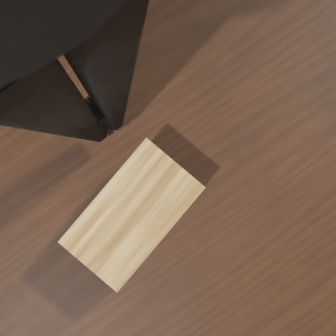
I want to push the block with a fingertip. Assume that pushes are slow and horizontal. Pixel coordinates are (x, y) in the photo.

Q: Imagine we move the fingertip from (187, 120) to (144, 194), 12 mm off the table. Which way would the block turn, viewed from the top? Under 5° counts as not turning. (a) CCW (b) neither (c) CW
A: b
